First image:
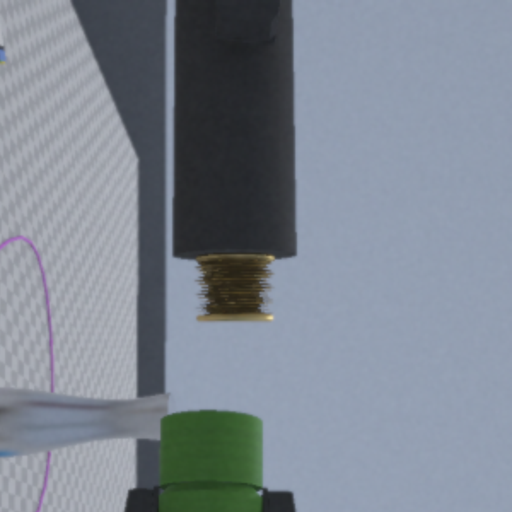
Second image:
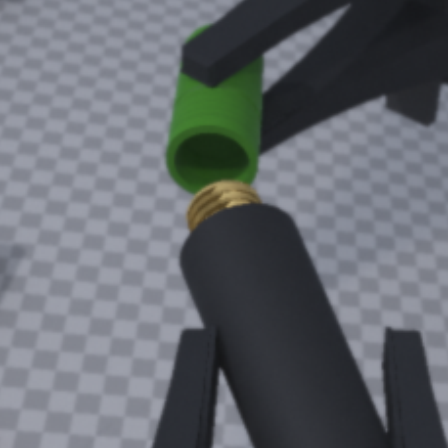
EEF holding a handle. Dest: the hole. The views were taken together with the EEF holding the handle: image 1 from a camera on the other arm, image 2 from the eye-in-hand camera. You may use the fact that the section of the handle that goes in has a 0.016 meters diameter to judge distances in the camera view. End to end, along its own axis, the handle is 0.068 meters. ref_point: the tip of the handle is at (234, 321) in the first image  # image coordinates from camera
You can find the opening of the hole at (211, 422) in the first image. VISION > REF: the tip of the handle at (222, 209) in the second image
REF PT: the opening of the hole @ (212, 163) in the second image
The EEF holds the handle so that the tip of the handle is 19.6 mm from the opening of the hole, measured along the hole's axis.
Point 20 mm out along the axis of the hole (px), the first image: (213, 325)
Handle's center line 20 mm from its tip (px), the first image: (234, 214)
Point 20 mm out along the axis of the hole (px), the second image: (205, 225)
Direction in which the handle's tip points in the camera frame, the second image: [-0.34, -0.75, 0.57]
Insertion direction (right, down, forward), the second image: [-0.01, -0.78, 0.63]
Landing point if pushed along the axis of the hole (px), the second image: (228, 148)
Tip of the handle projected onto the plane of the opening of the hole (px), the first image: (233, 418)
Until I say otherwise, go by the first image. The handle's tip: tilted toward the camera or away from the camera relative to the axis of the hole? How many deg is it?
19 degrees away
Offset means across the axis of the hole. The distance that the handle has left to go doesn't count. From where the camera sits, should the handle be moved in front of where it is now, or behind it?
behind
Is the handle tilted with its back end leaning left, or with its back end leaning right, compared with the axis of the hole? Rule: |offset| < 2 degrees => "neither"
neither
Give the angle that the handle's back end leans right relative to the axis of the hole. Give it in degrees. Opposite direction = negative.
-1
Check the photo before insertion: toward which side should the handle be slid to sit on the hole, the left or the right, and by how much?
The left, 4 mm
